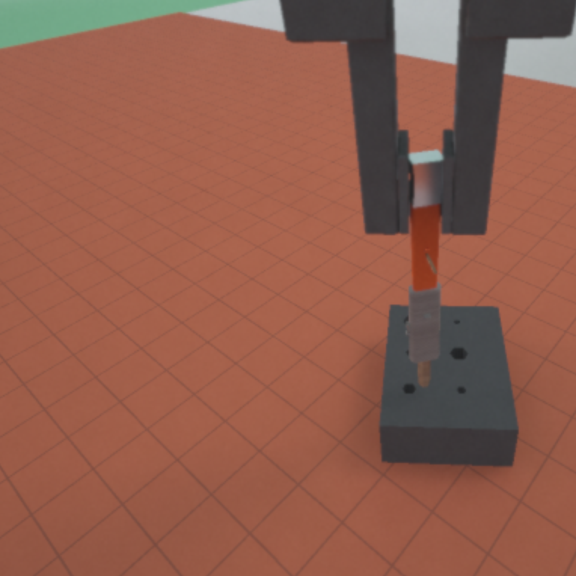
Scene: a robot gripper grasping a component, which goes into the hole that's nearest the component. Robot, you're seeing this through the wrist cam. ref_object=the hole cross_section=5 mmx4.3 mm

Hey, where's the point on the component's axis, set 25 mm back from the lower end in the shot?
[424, 331]

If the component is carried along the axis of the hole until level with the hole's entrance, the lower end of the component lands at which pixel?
[424, 390]

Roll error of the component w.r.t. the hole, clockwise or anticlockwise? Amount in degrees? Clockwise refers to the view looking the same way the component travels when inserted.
Hard to tell from this view: somewhere between 15° clockwise and 21° anticlockwise. A closer look or another angle would help.

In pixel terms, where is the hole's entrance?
[409, 388]

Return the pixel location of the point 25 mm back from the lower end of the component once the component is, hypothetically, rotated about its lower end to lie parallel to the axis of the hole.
[424, 331]

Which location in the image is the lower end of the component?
[424, 384]

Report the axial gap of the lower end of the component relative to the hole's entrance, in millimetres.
3.4

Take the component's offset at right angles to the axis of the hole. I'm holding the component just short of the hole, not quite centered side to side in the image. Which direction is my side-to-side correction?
Leftward.

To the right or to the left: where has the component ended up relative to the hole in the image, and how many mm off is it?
To the right, 5.2 mm

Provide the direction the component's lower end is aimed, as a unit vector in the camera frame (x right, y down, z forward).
[0.03, 0.83, 0.55]

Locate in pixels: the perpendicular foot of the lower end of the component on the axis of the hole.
[409, 382]

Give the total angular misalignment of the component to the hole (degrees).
0
